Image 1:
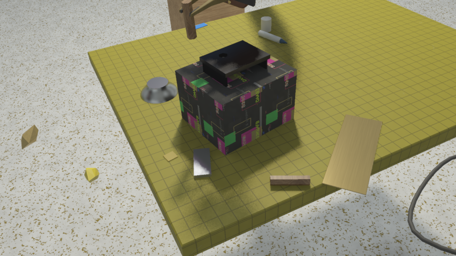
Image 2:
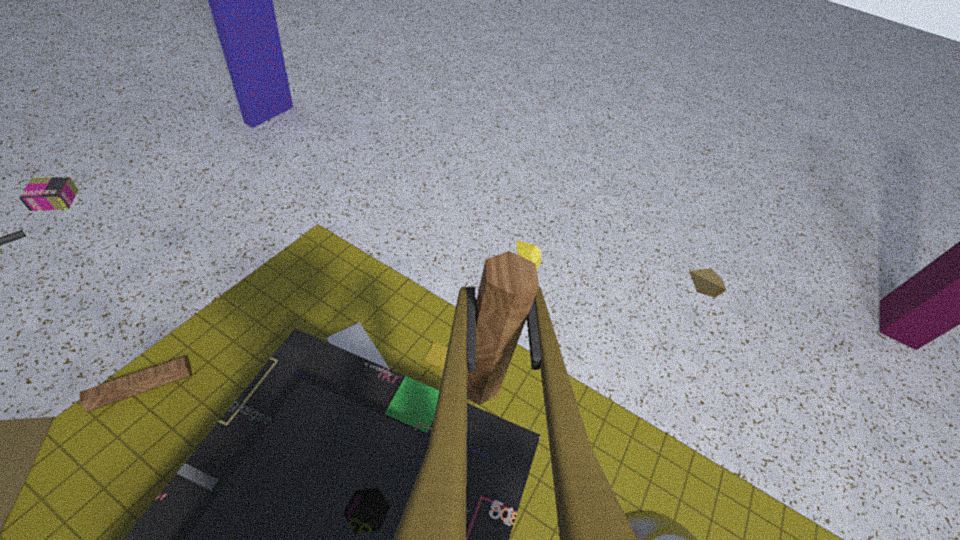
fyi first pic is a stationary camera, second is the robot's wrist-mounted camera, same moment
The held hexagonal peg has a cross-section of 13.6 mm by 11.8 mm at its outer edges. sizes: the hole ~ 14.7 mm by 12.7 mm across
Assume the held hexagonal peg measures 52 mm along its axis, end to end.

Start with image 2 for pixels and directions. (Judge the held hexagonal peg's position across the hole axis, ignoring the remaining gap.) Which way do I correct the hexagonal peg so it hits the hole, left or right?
left

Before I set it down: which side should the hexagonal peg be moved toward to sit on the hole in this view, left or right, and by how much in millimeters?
Left, 30 millimeters

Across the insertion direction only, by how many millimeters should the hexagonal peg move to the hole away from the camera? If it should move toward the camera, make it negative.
-29 mm

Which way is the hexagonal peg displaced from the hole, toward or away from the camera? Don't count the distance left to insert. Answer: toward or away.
away

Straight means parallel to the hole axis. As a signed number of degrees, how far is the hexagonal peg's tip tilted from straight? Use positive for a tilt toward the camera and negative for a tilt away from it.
+3°

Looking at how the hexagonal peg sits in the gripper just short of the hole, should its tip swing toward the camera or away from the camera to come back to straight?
Its tip should swing 3° away from the camera.

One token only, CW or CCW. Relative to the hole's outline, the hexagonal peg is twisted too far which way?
CCW

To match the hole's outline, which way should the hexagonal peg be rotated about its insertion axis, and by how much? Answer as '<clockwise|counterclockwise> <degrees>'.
clockwise 24

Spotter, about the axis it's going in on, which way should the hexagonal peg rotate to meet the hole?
Clockwise
